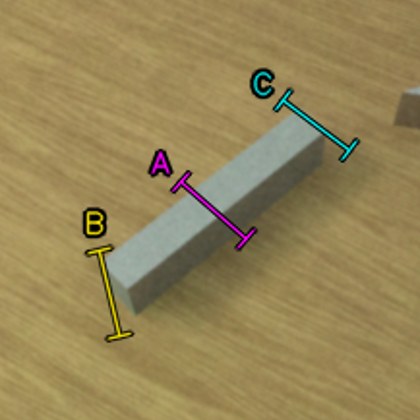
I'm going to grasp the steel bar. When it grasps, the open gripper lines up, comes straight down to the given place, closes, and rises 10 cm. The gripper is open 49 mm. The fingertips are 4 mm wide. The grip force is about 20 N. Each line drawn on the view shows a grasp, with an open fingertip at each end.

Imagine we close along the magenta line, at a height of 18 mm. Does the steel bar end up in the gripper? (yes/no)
yes
